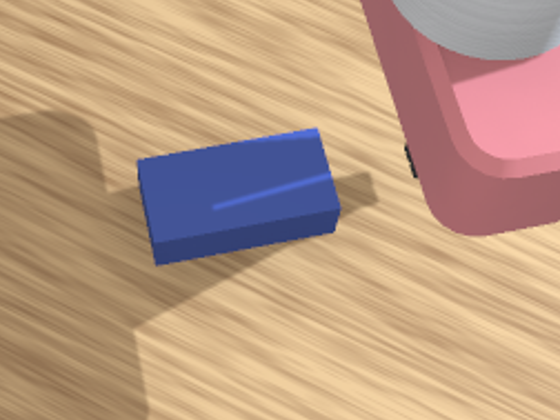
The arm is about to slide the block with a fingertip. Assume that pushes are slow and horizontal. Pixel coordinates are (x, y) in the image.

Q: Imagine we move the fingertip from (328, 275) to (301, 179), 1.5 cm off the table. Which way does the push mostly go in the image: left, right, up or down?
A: up

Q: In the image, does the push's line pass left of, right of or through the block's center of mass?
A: Right of it

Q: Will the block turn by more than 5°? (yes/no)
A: yes
